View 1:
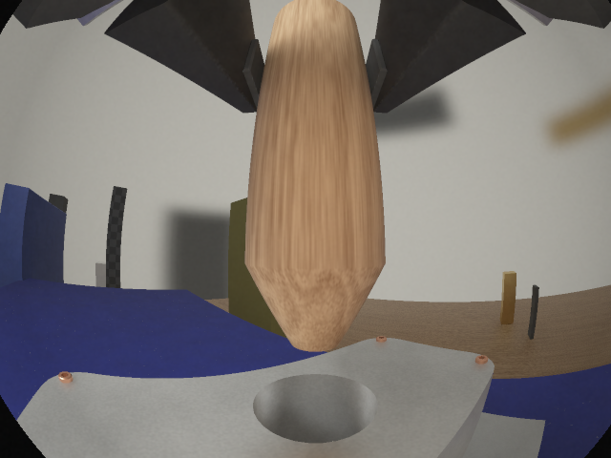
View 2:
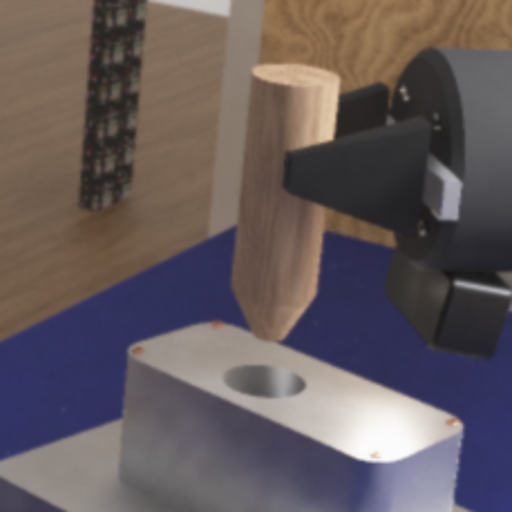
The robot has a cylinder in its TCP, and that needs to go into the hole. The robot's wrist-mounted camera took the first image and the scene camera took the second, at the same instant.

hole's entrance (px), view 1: (315, 402)
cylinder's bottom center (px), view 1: (315, 342)
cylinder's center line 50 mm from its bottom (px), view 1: (315, 120)
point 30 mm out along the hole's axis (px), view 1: (315, 279)
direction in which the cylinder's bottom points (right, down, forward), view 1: [0.00, 0.98, -0.18]
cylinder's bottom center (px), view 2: (268, 335)
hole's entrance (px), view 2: (264, 381)
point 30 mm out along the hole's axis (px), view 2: (272, 297)
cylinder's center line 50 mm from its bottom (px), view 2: (283, 193)
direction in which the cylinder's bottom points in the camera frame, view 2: [-0.09, 0.96, 0.28]
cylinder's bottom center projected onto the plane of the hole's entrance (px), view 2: (263, 381)
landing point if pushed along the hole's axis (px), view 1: (315, 401)
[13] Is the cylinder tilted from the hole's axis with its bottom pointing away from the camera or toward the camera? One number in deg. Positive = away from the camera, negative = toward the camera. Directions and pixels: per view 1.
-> 0
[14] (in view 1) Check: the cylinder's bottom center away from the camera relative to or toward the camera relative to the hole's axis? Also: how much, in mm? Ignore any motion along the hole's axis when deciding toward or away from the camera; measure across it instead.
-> 0 mm
